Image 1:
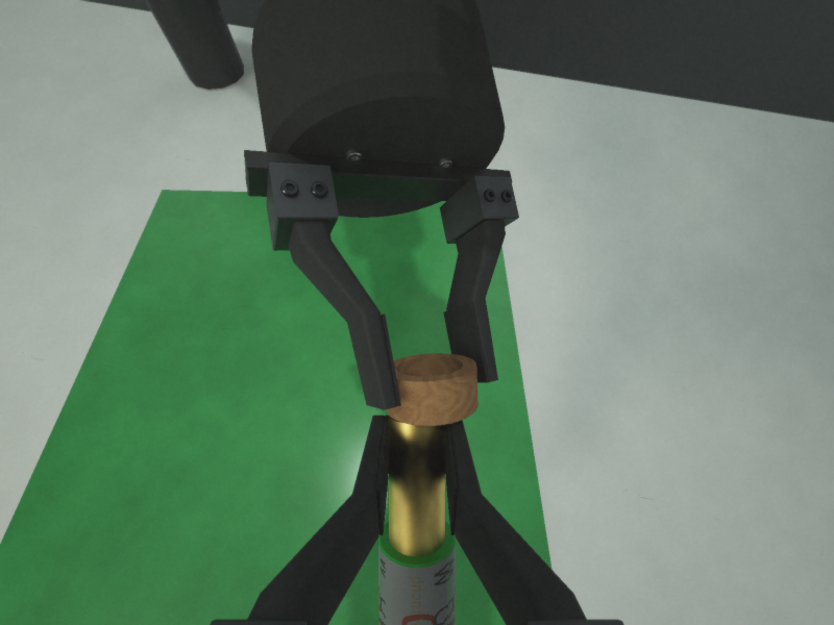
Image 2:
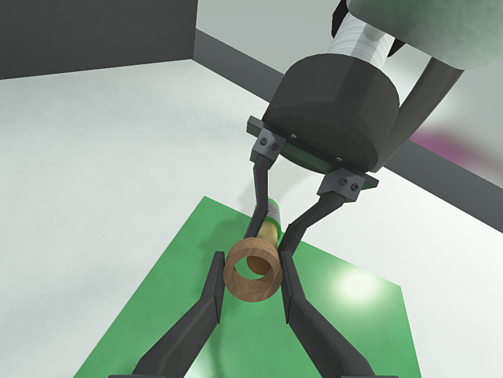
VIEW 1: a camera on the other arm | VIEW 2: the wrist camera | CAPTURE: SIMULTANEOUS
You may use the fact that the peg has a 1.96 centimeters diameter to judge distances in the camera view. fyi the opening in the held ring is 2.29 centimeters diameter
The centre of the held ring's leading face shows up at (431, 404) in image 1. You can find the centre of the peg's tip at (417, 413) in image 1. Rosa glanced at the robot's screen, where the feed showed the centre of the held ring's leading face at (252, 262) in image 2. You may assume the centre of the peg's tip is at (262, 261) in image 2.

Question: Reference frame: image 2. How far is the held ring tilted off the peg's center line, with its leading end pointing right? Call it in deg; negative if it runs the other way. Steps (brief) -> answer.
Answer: Leading end at (252, 262)
10 mm back along its center line: (252, 271)
If it were straight, that would be at (251, 272)
The difference has a component of 1.6 px right
At about 1.8 px/mm, that's 1.6 / 1.8 = 0.9 mm
Its tail end leans asin(0.9 / 10) = 5° that way, so its leading end points left
Final answer: -5
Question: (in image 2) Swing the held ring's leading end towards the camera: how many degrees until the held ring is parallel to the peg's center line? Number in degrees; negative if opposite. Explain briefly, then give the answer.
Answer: If it were straight, the held ring would be seen about 32° from end-on
It's seen about 29° from end-on
Its tail end leans 32 - 29 = 3° towards the camera, so its leading end points away from the camera
Final answer: 3
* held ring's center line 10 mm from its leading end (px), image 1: (430, 377)
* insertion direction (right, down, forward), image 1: [0.00, 1.00, 0.06]
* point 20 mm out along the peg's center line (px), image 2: (260, 282)
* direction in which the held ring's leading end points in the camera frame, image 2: [0.01, -0.16, 0.99]
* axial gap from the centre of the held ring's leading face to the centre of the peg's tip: 2.2 mm
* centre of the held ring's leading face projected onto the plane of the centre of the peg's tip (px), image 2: (253, 260)
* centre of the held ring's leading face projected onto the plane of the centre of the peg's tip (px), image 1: (431, 411)
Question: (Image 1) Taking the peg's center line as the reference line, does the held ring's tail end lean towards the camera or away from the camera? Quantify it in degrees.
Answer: 5 degrees towards
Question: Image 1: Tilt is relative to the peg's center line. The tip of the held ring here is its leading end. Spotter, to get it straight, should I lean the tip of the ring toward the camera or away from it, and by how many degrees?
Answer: Toward the camera, 5°
